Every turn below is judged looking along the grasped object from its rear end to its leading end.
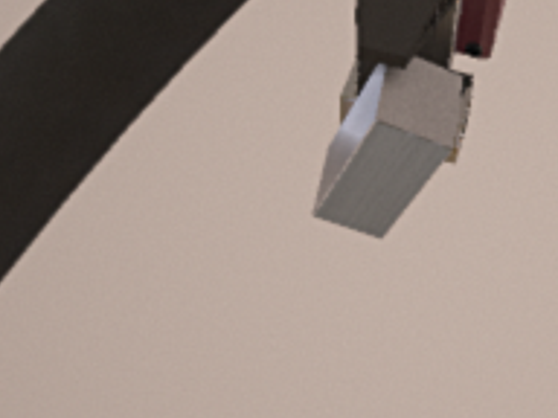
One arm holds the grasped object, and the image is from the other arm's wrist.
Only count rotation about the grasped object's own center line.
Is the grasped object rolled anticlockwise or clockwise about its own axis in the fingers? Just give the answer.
Anticlockwise
